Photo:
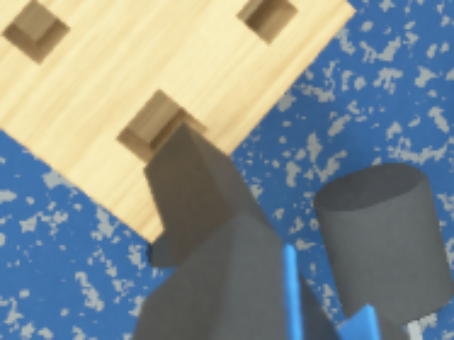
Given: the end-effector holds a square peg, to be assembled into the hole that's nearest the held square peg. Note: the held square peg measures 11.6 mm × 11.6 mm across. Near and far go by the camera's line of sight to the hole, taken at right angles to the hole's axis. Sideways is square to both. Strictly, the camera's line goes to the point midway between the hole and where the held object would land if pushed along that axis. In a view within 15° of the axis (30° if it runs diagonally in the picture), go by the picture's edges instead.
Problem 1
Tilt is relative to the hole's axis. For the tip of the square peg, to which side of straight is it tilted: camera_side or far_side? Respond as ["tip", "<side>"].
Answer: ["tip", "camera_side"]

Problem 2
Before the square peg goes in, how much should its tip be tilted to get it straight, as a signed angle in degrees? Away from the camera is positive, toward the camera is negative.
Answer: +2°

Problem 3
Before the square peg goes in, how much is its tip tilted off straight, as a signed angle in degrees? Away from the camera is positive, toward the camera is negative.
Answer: -2°

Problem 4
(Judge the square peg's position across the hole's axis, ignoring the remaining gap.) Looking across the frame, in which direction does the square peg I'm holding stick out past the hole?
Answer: To the right.

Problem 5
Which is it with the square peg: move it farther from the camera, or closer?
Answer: Move it closer to the camera, 3.6 mm.

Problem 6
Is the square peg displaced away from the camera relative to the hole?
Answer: Yes
